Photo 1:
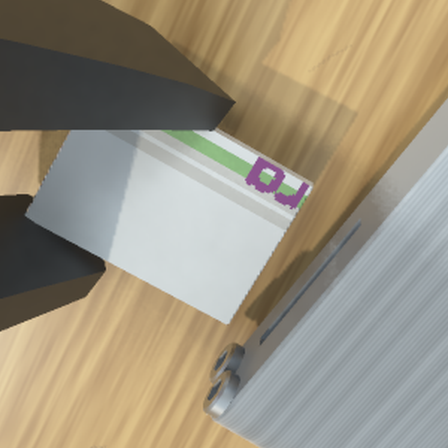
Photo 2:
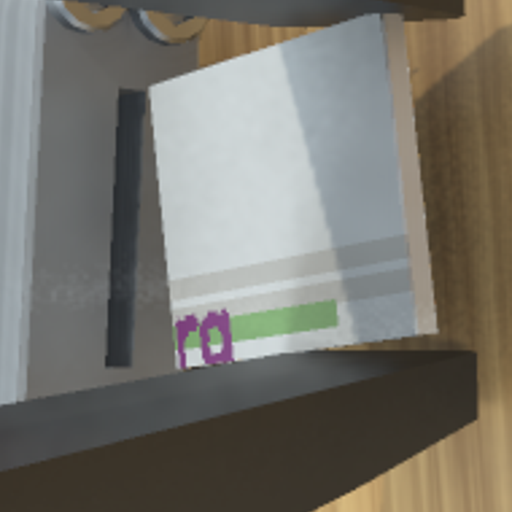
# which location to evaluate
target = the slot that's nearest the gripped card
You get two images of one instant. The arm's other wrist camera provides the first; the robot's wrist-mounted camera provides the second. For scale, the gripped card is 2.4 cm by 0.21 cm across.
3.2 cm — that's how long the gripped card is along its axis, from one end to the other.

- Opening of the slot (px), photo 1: (309, 283)
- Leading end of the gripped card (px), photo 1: (270, 255)
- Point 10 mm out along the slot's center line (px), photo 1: (250, 246)
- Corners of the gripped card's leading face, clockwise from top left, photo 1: (313, 183), (313, 187), (228, 325), (229, 319)
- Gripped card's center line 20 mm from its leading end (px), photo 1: (144, 185)
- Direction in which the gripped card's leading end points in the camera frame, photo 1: [0.85, 0.49, 0.17]
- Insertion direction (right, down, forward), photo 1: [0.79, 0.55, 0.26]
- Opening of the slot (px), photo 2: (125, 228)
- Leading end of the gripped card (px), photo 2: (173, 226)
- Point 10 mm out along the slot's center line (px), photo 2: (182, 224)
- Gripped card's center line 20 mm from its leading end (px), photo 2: (313, 194)
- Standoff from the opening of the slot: 6.8 mm
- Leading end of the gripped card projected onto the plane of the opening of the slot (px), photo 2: (135, 228)
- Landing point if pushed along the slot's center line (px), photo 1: (309, 280)

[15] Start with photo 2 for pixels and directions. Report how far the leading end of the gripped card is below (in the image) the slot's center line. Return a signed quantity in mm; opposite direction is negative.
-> +0.1

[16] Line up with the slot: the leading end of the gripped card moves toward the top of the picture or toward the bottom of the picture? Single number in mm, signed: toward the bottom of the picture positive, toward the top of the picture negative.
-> -0.1

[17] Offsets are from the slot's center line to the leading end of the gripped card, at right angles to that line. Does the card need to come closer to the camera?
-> Yes.

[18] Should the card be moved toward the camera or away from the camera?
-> toward the camera

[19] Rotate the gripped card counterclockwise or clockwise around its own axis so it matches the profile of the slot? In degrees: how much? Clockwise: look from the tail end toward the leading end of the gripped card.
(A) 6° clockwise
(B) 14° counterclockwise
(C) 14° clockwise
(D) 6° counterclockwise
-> A

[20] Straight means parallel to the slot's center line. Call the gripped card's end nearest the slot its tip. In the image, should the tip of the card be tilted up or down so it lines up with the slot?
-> up

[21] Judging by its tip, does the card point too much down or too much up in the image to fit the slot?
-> down

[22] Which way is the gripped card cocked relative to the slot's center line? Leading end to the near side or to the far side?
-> Near side

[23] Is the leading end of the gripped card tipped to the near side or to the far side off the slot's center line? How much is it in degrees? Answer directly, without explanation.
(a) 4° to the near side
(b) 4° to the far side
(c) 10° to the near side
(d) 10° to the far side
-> a
